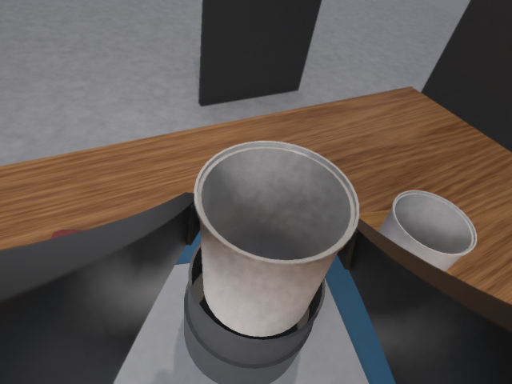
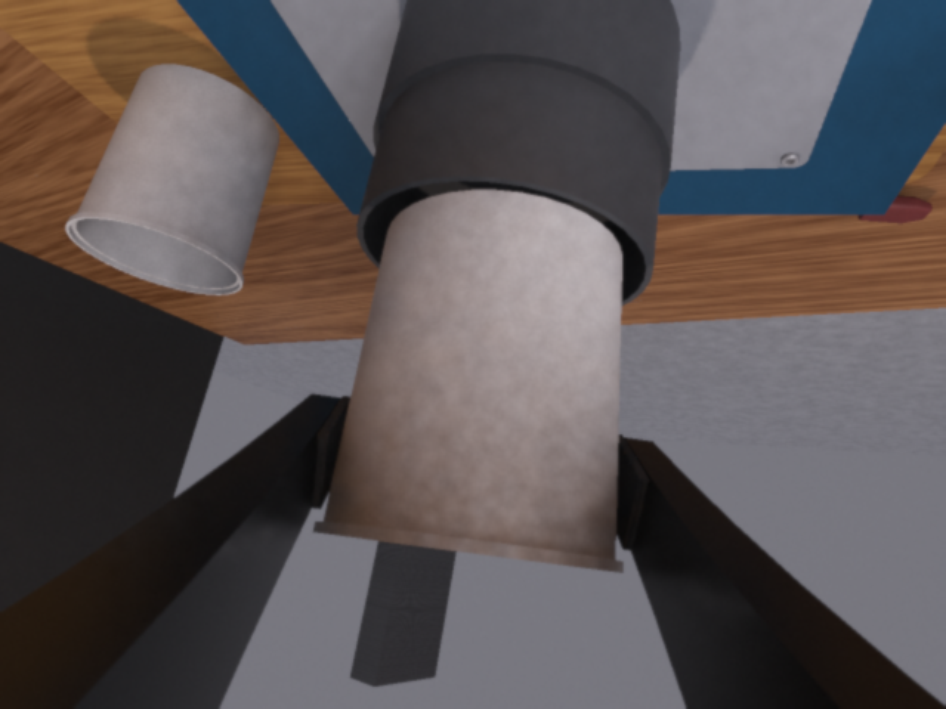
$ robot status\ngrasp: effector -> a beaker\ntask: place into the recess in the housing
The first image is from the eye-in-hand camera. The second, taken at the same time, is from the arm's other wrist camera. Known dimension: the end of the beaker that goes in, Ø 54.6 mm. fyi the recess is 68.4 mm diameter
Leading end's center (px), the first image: (257, 281)
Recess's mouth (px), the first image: (258, 273)
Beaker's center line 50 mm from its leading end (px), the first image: (271, 219)
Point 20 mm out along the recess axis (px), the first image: (264, 250)
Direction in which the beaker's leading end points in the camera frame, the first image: [-0.11, 0.69, 0.72]
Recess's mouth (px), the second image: (501, 264)
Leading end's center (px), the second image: (502, 258)
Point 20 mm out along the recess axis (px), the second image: (488, 340)
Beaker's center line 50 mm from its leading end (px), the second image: (476, 472)
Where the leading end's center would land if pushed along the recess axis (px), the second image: (503, 253)
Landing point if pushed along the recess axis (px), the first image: (257, 283)
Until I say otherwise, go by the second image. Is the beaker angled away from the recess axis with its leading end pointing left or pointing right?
Left
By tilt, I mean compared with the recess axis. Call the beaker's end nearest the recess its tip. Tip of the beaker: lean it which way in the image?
Right
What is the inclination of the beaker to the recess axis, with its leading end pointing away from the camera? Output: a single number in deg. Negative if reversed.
1
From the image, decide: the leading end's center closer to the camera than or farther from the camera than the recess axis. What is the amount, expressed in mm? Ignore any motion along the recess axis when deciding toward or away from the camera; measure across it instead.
Closer, 6.0 mm
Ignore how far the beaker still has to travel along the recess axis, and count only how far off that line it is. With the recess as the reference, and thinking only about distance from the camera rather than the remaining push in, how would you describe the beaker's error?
Closer to the camera than the target
